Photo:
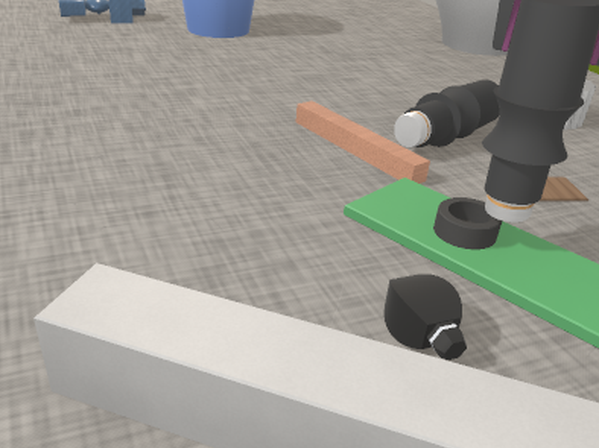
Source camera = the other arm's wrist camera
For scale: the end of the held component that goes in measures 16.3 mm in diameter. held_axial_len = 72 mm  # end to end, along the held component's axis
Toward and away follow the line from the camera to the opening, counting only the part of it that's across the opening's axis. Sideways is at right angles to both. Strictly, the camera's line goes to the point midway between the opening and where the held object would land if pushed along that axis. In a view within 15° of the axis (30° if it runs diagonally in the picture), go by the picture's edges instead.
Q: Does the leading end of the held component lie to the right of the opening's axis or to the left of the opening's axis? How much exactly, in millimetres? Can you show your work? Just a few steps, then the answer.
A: Leading end at (507, 211), opening at (470, 212)
Gap along the axis ≈ 4.2 mm
Pushed straight in, it lands at (504, 221)
Its miss has a component of 35.2 px right
Scale that way ≈ 2.79 px/mm
Offset = 35.2 / 2.79 = 12.6 mm
Answer: 12.6 mm right

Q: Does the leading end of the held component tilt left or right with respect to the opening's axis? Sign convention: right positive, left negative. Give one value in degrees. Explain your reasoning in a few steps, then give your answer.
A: Leading end at (507, 211)
50 mm back along its center line: (543, 73)
If it were straight, that would be at (550, 73)
The difference has a component of 7.1 px left
At about 3.33 px/mm, that's 7.1 / 3.33 = 2.1 mm
Its tail end leans asin(2.1 / 50) = 2° that way, so its leading end points right
Answer: 2

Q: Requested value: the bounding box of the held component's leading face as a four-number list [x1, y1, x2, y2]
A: [485, 201, 529, 222]

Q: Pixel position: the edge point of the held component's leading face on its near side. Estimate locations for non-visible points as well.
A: (505, 221)

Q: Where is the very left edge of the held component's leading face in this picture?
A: (485, 207)

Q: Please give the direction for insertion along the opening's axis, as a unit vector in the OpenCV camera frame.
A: [-0.06, 0.81, 0.59]
